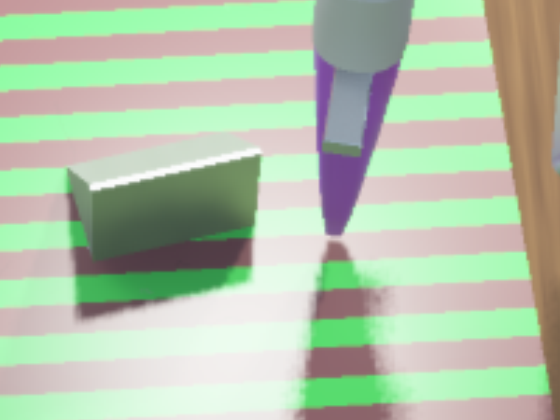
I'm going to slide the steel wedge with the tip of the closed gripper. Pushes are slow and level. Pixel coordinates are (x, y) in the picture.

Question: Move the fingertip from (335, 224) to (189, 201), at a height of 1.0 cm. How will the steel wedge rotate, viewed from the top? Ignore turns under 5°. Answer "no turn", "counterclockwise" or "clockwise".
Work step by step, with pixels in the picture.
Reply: In the picture, it goes mostly left.
The center of mass is at (165, 186). Projected to the push's height, it's at (164, 195).
The push's line passes through the center of mass.
Pushing left, through the center of mass, slides it with almost no turn.
Answer: no turn
